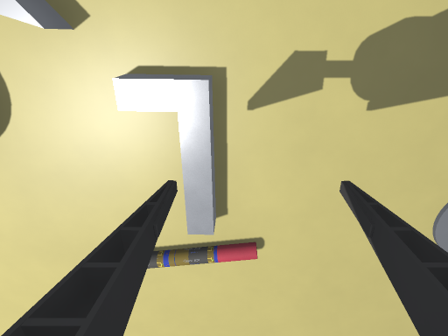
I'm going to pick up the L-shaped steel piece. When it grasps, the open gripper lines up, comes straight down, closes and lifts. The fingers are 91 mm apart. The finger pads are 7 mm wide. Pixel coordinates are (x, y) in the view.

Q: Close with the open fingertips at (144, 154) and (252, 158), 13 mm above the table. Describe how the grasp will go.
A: It's held firmly, and lifts cleanly.
